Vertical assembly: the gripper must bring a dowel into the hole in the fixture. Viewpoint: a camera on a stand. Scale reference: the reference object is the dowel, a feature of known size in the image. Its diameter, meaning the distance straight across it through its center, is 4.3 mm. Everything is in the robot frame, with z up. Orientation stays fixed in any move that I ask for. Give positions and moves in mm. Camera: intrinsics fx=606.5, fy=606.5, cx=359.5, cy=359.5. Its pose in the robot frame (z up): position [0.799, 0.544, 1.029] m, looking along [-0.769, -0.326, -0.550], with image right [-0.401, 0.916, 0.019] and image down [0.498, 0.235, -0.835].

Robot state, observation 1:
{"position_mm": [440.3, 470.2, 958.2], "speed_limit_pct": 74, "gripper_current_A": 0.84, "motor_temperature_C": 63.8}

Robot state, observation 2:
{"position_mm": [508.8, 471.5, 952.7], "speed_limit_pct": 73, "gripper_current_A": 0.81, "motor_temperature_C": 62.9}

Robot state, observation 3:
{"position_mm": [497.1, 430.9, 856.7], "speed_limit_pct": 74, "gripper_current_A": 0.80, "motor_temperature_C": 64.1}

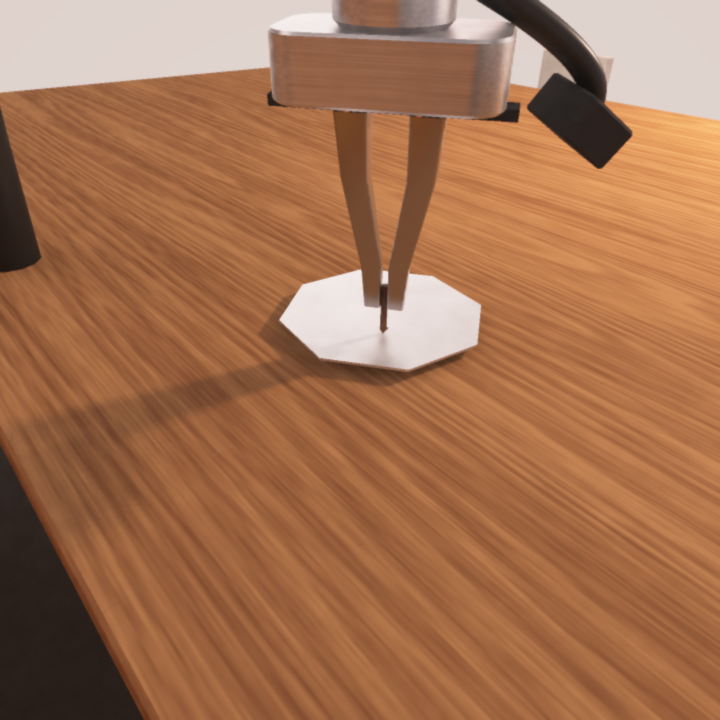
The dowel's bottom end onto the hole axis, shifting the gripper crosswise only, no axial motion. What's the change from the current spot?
[-5.8, -1.5, 0.0]
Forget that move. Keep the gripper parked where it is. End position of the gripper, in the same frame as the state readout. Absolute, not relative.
[497.1, 430.9, 856.7]
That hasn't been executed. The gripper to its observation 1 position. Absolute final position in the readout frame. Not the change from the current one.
[440.3, 470.2, 958.2]
